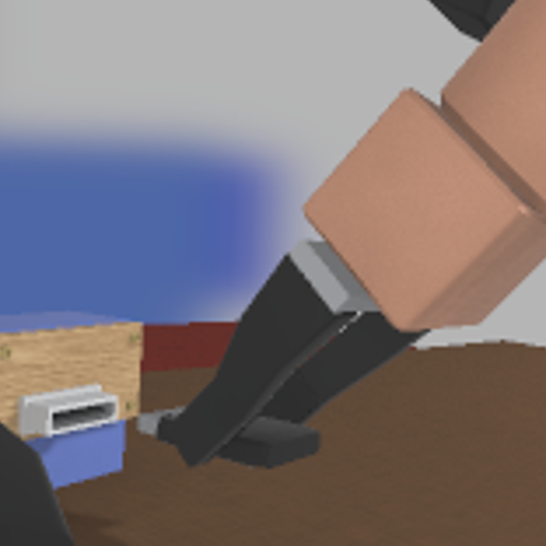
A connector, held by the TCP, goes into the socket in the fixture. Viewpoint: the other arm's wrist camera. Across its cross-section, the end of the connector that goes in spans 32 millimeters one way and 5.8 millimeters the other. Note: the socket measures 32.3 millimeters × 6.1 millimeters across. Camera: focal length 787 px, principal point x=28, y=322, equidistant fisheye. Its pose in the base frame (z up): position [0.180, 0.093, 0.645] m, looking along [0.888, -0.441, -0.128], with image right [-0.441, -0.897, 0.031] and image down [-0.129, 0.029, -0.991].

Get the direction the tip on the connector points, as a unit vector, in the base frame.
[0.97, 0.26, 0.00]
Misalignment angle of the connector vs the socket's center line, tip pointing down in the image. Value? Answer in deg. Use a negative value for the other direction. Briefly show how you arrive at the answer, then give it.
Tip at x=167, y=417
50 mm back along its center line: x=290, y=448
If it were straight, that would be at x=290, y=448
The difference has a component of 0.0 px up in the image
At about 3.22 px/mm, that's 0.0 / 3.22 = 0.0 mm
Its back end leans asin(0.0 / 50) = 0° that way
=> 0
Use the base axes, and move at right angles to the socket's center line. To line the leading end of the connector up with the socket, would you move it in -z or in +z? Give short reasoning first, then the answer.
Move down in the image ≈ 6.9 mm, along [-0.08, 0.30, -0.95]
Move away from the camera ≈ -7.0 mm, along [0.25, -0.92, -0.31]
z: 6.9 × -0.95 + -7.0 × -0.31 = -4.4 mm
=> -z
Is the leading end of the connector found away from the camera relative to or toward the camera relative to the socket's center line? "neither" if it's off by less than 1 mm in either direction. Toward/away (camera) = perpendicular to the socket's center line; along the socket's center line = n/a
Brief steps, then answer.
Tip at x=167, y=417, socket at x=84, y=415
Gap along the axis ≈ 32.0 mm
Pushed straight in, it lands at x=101, y=400
Its miss has a component of 12.6 px away from the camera
Scale that way ≈ 1.8 px/mm
Offset = 12.6 / 1.8 = 7.0 mm
=> away
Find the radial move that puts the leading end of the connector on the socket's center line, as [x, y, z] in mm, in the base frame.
[-2.3, 8.5, -4.3]
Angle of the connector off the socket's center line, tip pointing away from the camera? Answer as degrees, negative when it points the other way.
0
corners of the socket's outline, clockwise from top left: x=52, y=413, x=114, y=401, x=113, y=416, x=51, y=429
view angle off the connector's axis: 53°
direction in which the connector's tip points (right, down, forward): [-0.66, -0.12, 0.74]
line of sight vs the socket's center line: 47°
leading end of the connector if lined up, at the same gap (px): x=150, y=433
